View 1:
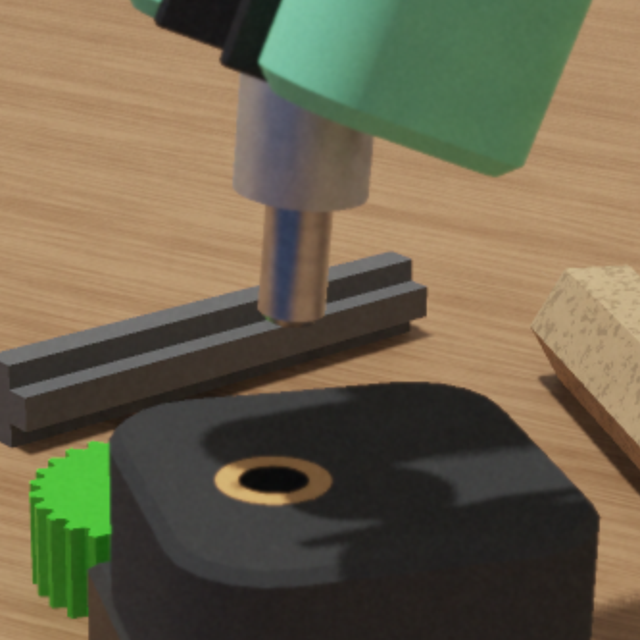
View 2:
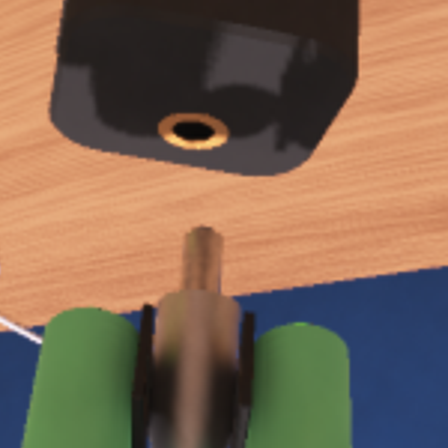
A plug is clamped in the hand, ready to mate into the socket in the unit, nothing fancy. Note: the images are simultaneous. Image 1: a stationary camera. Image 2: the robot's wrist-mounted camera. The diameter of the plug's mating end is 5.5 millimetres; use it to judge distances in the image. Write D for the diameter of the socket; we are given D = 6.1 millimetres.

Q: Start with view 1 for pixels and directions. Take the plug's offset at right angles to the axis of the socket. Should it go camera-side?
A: No.
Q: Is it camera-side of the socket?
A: Yes.
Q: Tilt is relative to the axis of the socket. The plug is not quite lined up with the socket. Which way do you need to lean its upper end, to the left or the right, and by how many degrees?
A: To the left, 3°
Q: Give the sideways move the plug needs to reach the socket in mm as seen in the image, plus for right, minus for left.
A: -1 mm
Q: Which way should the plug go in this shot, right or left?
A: It should go left.
